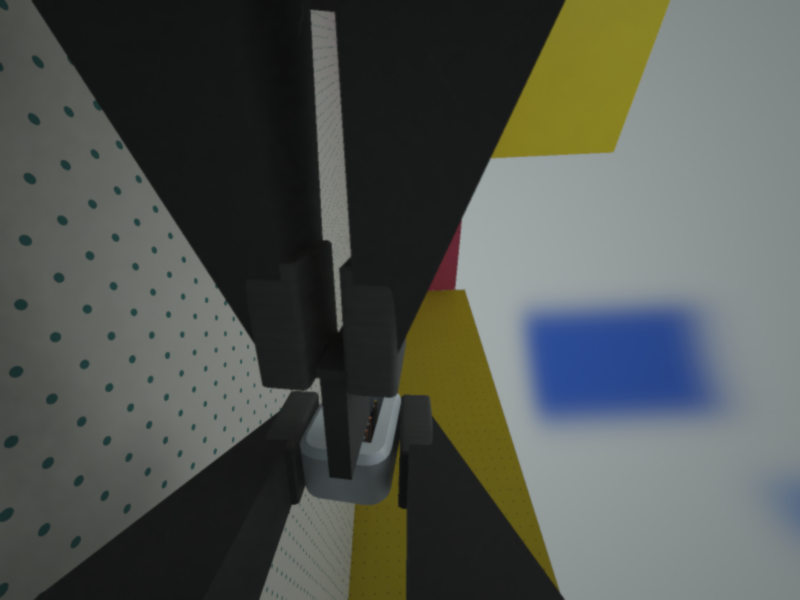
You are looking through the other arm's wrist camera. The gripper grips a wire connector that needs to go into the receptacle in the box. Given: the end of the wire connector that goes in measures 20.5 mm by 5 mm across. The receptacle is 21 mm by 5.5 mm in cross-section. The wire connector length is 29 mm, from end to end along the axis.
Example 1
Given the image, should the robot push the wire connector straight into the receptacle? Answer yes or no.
No. Roll the wire connector 2° clockwise, as seen from its rear end. Move the wire connector 5.0 mm to the right and 13.9 mm further from the camera. Then push it straight in.
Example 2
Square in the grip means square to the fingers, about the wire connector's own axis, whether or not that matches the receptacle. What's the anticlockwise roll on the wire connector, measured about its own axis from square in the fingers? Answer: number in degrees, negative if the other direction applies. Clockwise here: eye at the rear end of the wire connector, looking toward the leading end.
0
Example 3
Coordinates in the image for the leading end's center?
(352, 442)
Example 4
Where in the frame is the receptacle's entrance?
(370, 413)
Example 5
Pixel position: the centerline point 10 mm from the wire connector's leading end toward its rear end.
(350, 410)
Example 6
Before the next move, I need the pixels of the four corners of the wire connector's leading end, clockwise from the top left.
(352, 412), (370, 413), (352, 481), (329, 478)
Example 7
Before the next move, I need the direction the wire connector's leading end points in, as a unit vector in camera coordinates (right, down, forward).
[-0.01, 0.93, 0.38]
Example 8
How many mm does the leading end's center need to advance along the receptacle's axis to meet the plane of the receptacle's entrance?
4.2 mm
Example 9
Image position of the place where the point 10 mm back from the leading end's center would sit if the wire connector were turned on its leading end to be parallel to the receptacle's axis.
(350, 410)
